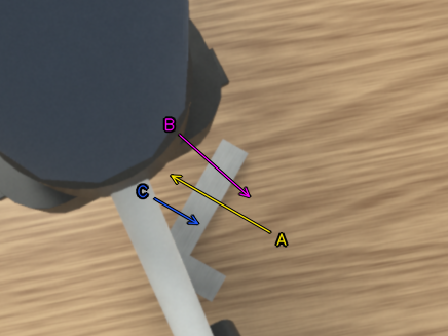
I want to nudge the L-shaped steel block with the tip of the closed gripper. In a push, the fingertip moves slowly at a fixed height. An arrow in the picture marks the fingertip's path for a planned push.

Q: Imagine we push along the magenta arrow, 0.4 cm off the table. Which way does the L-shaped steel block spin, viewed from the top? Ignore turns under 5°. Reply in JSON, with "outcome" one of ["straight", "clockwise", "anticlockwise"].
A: {"outcome": "clockwise"}
